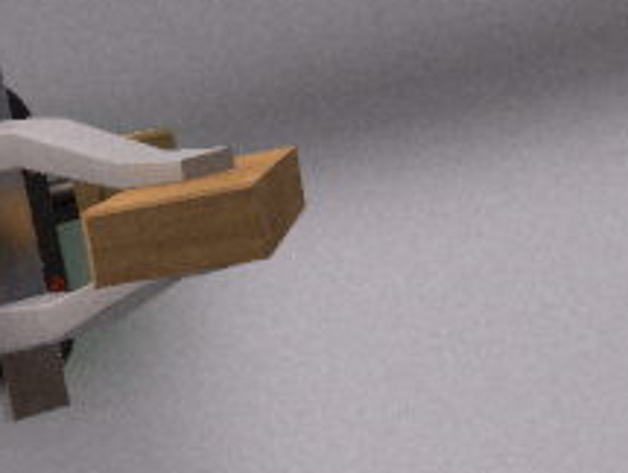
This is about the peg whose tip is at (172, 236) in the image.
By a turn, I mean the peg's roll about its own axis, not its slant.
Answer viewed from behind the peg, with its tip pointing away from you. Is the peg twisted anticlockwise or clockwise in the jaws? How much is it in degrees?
1 deg anticlockwise
